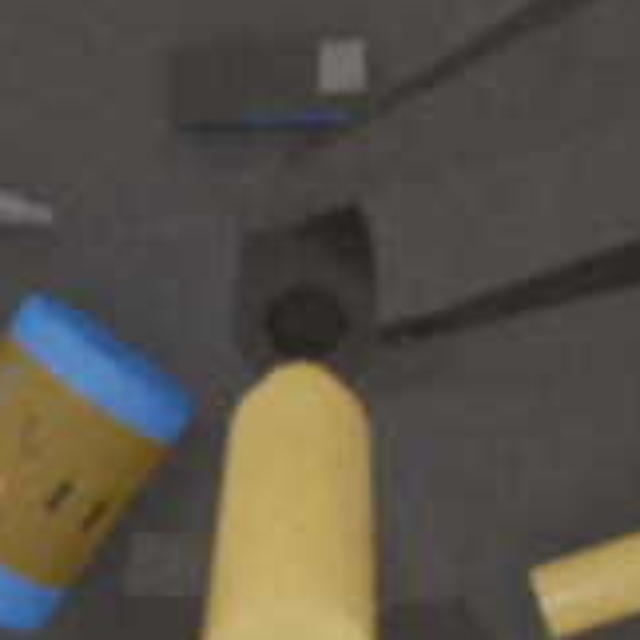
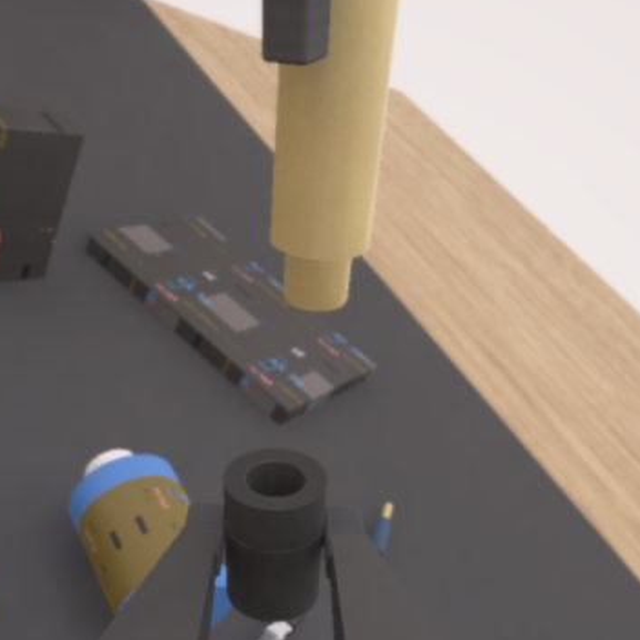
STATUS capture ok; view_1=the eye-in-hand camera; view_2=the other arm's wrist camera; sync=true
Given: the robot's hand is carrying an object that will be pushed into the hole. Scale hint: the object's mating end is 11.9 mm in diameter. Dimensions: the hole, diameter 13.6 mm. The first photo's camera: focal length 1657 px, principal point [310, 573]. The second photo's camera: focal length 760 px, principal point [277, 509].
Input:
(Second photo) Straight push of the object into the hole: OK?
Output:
Not yet. Shift the object 6.6 mm to the left and 2.1 mm away from the viewer. Then slide it straight in.
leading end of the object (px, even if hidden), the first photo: [301, 403]
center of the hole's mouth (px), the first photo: [305, 324]
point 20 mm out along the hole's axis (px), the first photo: [304, 377]
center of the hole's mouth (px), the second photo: [275, 477]
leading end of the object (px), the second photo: [314, 298]
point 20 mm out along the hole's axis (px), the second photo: [277, 401]
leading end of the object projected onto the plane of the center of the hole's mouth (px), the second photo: [304, 484]
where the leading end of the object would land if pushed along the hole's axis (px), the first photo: [303, 283]
